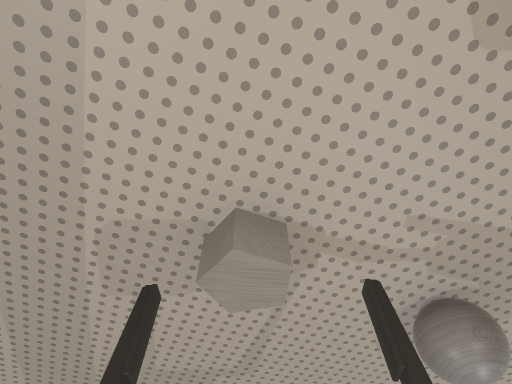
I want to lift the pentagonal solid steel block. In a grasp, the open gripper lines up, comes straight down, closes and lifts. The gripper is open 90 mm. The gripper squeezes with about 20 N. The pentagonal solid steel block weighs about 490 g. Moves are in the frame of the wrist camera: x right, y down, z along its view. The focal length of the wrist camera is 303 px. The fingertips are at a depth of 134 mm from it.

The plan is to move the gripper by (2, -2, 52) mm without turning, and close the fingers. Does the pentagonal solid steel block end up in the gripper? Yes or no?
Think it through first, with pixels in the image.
Open fingertips: (189, 260) and (336, 256)
Their height above the table: 11 mm
Way in: clear.
The fingers overlap it by 23 mm from their tips.
Width at the pads: 47 mm
Once gripped, the pads press on it about 20° from head-on.
Weight: about 490 g
Center of mass: (247, 261), 5 mm horizontally from the middle of where it's gripped
The pads can hold that.
Answer: Yes

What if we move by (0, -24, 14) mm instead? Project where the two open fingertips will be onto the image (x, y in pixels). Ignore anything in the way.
(168, 231) and (353, 226)

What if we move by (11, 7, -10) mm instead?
(179, 315) and (399, 310)
